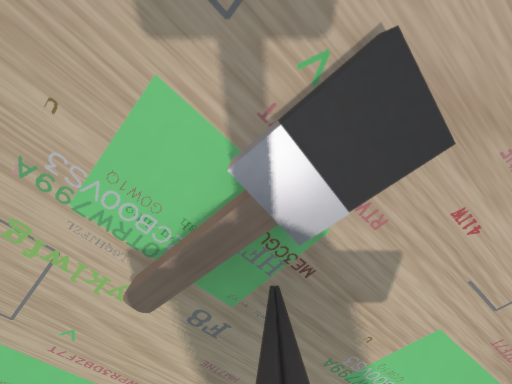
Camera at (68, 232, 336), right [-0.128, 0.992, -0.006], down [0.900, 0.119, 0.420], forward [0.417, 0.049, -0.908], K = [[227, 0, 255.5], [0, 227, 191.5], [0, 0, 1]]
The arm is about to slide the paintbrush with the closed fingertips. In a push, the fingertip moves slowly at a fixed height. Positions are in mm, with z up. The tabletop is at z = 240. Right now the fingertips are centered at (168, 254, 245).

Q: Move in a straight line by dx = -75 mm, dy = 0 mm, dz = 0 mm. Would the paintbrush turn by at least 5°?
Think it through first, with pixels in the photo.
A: The push goes from (274, 290) to (303, 160).
In the photo, it goes mostly up.
The center of mass is at (274, 197).
The push's line passes right of the center of mass.
Pushing up, right of the center of mass, turns it counterclockwise.
Answer: Yes
